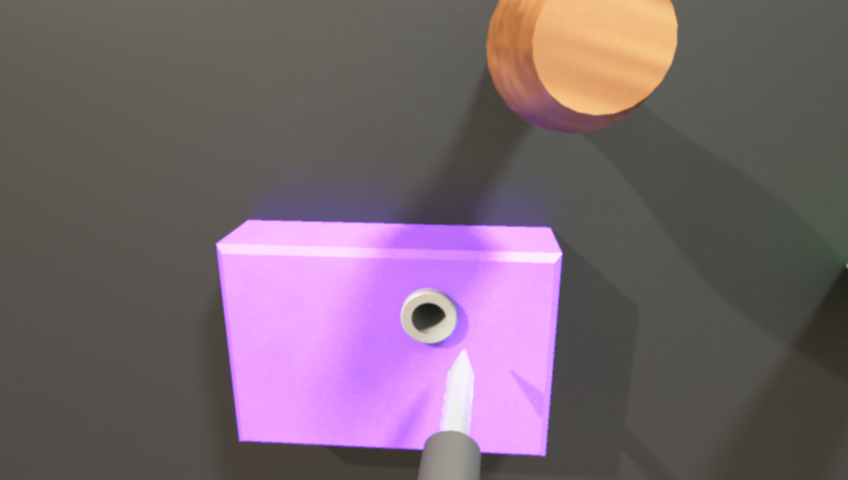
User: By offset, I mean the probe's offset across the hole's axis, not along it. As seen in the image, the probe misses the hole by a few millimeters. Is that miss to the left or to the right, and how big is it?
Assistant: To the right, 9 mm
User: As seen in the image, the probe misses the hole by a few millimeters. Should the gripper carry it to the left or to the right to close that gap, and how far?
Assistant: To the left, 9 mm
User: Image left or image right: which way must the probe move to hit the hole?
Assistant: Image left
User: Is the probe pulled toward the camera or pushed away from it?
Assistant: pushed
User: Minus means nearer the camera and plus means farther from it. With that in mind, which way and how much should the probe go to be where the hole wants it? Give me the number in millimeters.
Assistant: -4 mm
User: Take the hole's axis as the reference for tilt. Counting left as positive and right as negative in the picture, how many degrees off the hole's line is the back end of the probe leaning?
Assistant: 3°
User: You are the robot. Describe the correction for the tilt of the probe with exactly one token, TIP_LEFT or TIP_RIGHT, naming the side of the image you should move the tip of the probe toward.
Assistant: TIP_LEFT
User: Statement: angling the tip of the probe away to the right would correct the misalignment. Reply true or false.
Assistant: false
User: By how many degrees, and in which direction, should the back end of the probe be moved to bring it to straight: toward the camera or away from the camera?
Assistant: 10°, toward the camera
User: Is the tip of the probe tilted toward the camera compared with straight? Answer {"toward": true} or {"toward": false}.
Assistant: {"toward": true}
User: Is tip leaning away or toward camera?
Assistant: toward
